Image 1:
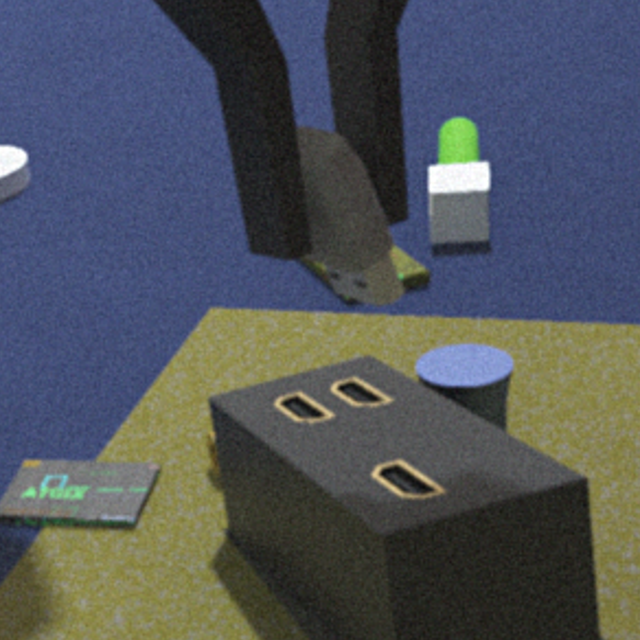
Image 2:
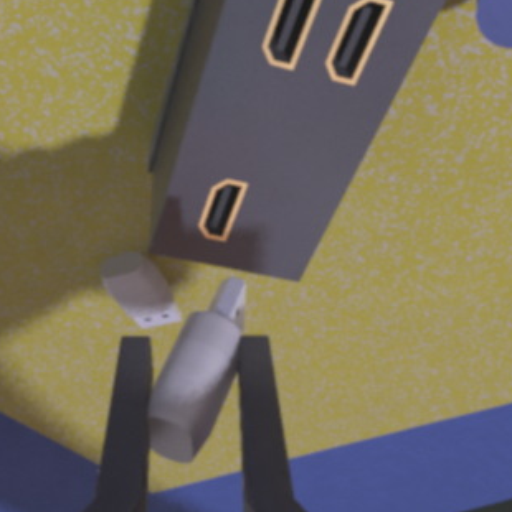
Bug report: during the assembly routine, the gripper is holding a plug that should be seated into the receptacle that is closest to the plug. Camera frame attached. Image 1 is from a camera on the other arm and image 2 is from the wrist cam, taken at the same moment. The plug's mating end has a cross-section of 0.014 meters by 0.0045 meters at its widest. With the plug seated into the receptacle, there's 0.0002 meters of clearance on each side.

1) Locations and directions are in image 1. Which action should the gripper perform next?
Swing the plug's tail end 13° right and 19° away from the camera, pivoting on its tip. Twist it 15° clockwise, as seen from its tail end. Move the plug 3 mm right and 6 mm towards the camera. Then slide it straight in.
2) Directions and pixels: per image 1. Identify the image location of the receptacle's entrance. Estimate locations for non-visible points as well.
x=404, y=480
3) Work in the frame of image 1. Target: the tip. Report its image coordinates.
x=365, y=291
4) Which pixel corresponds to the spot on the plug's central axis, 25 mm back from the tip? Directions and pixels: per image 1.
x=314, y=169
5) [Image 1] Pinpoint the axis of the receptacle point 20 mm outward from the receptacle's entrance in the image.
x=391, y=368
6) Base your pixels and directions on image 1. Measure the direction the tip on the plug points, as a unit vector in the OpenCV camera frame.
[0.45, 0.73, 0.52]
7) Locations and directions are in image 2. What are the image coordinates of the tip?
x=233, y=301
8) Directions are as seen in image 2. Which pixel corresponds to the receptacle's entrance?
x=220, y=210
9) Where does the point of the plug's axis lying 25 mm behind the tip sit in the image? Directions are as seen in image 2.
x=180, y=416
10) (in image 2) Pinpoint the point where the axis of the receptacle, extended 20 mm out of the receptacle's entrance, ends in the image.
x=222, y=278
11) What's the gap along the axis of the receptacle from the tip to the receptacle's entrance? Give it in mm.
32 mm
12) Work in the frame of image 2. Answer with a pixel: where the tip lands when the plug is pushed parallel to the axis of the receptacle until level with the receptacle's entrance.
x=229, y=187
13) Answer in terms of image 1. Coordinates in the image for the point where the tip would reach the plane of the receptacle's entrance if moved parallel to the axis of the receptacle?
x=386, y=468
